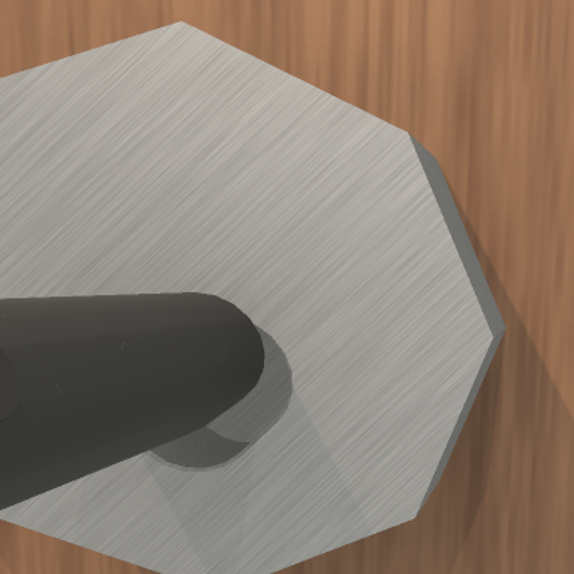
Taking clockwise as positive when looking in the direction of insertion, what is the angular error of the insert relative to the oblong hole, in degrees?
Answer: 7°

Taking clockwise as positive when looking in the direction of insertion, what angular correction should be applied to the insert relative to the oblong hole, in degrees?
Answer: -7°

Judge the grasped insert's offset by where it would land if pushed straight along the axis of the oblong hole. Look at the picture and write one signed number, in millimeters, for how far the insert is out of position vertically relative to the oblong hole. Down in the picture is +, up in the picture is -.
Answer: -7 mm

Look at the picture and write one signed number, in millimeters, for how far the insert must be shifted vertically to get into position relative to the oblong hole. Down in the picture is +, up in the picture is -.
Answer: +7 mm

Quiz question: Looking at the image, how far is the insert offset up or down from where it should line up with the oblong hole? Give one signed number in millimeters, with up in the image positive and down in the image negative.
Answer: +7 mm

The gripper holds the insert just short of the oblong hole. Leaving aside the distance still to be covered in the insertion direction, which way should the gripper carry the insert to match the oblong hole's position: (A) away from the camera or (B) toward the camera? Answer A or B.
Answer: B
